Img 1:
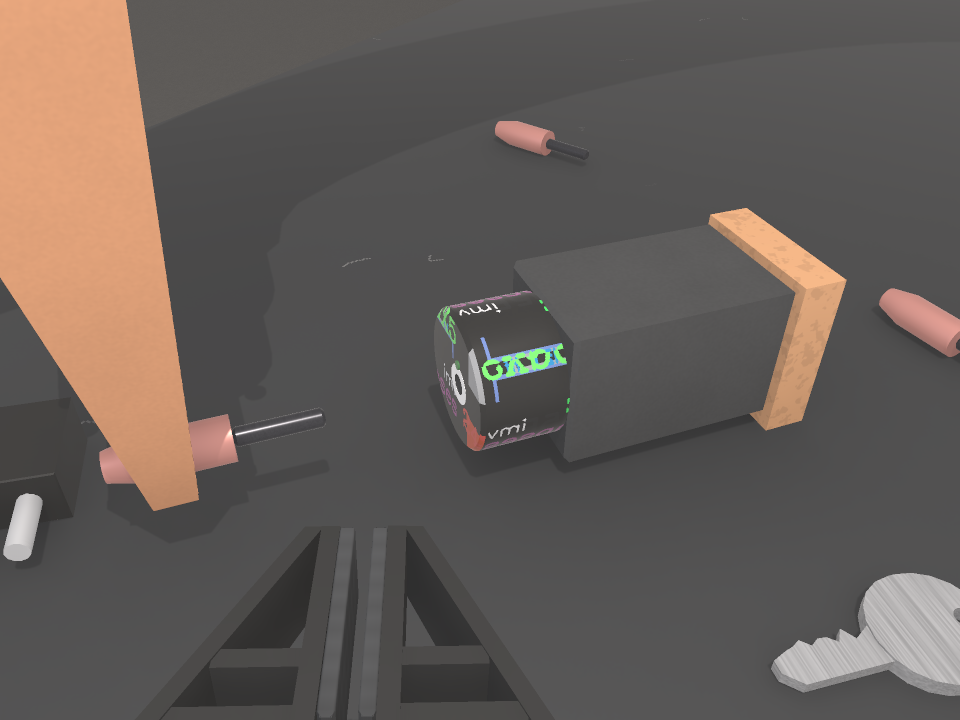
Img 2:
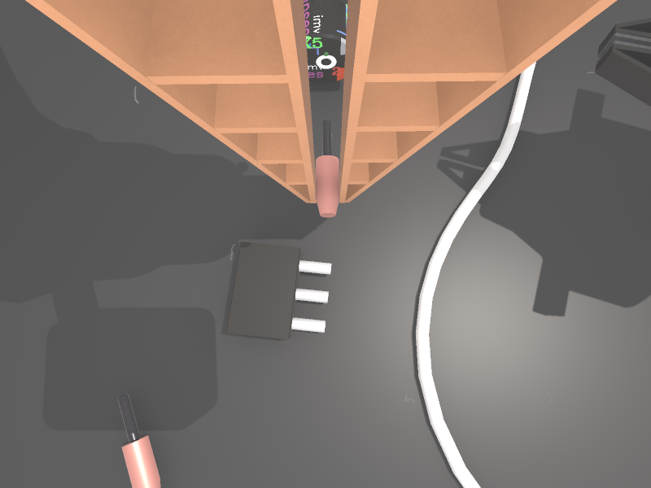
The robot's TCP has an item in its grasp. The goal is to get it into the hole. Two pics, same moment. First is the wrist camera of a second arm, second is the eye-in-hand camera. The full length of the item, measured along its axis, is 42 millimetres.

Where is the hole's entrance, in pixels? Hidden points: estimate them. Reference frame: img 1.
(458,384)

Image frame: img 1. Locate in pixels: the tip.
(324,416)

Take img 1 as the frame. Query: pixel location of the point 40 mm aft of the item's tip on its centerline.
(113,465)

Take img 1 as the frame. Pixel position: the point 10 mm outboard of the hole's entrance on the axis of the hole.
(413,394)

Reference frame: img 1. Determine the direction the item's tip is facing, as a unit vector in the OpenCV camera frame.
[0.93, -0.21, 0.29]

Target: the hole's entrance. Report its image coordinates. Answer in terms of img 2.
(326,61)

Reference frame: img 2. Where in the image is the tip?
(326,121)

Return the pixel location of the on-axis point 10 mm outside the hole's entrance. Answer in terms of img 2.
(326,81)

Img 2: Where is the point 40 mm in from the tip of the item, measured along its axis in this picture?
(327,211)

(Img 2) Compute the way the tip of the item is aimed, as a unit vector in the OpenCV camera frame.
[-0.01, -0.97, 0.24]

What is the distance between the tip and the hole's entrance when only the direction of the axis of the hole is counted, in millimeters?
28.6 mm

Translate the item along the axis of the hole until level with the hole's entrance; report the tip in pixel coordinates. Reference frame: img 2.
(326,62)

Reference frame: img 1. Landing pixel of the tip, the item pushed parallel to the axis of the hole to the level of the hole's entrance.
(458,385)

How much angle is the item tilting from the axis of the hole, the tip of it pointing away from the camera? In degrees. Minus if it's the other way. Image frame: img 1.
0
